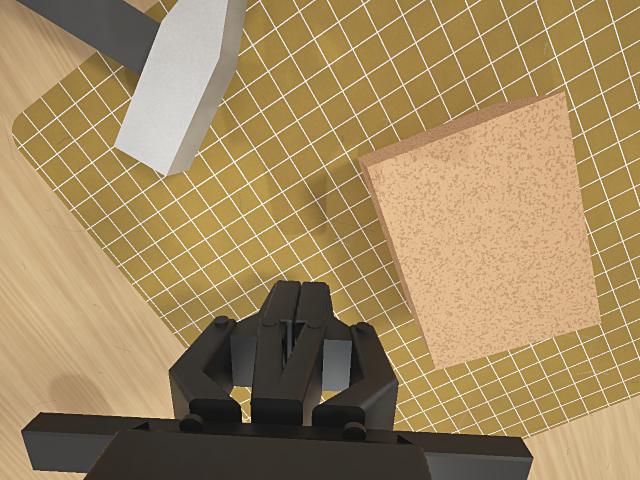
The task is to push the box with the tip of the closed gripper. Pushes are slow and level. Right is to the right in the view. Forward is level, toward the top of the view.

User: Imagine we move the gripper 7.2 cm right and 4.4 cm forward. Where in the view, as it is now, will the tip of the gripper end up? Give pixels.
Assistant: [493, 202]

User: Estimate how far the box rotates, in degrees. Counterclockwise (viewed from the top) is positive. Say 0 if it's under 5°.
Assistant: -26

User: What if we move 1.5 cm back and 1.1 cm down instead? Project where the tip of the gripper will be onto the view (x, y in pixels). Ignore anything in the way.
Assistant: [304, 321]
